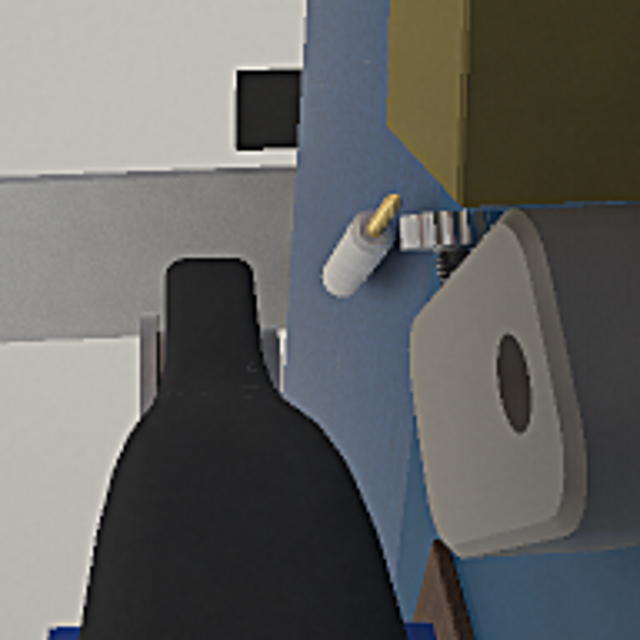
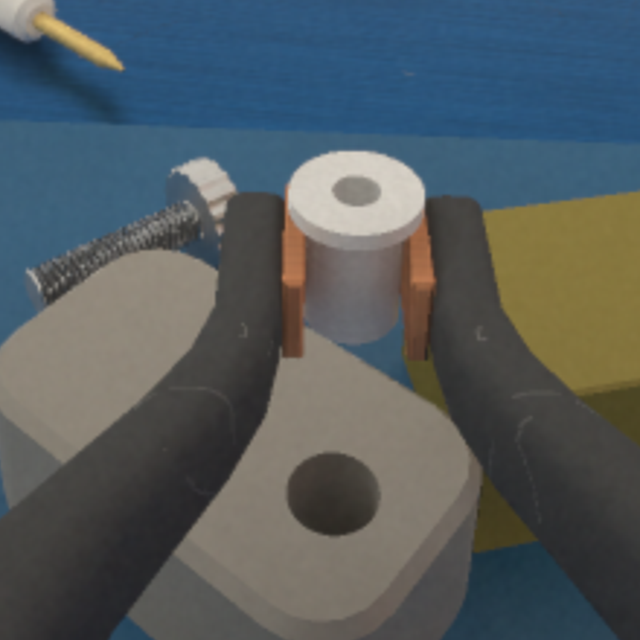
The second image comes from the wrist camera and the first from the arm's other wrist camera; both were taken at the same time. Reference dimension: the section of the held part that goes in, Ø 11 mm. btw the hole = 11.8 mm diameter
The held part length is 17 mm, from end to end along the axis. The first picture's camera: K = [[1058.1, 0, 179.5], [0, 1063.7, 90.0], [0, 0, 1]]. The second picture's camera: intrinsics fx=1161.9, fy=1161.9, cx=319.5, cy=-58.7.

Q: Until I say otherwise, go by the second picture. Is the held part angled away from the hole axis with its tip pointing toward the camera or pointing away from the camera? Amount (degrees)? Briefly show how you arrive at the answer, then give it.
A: If it were straight, the held part would be seen about 45° from end-on
It's seen about 47° from end-on
Its rear end leans 47 - 45 = 2° away from the camera, so its tip points toward the camera
Final answer: Toward, 2 deg

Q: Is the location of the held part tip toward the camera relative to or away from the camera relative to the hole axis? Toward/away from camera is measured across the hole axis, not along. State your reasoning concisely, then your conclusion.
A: The second picture: tip at [350, 309], hole at [333, 492]
The first picture: tip at [278, 373], hole at [513, 383]
Let g be the gap along the axis, d the offset away from the second picture's camera, and s the offset to the right in the second picture
s ≈ 0.9 mm
In the second picture it looks 19.2 mm out along the axis: 0.6 g + 0.8 d = 19.2
In the first picture it looks 27.5 mm out along the axis: 0.95 g + 0.23 d - 0.23 s = 27.5
Solving: g = 28.5 mm, d = 2.6 mm
Final answer: Away

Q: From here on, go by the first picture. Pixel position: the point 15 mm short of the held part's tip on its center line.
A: [155, 375]

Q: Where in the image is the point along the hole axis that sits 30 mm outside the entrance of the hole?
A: [269, 394]

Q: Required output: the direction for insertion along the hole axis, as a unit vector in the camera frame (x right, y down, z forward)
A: [1.00, -0.03, 0.04]

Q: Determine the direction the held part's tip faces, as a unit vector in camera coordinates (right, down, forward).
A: [1.00, -0.02, 0.00]

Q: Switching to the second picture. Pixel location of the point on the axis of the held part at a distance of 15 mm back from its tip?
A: [356, 203]

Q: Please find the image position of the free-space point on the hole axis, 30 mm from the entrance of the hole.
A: [342, 316]

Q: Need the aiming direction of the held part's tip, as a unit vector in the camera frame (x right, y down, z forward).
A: [-0.03, 0.90, 0.43]

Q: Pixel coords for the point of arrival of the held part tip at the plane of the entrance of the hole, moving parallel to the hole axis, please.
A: [341, 475]

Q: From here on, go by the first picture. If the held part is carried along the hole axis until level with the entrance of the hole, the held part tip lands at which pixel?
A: [507, 362]

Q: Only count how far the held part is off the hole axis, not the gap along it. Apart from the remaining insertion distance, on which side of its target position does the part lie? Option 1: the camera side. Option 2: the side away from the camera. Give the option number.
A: 2

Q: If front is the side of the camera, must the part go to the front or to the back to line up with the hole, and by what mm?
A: To the front, 1.1 mm.
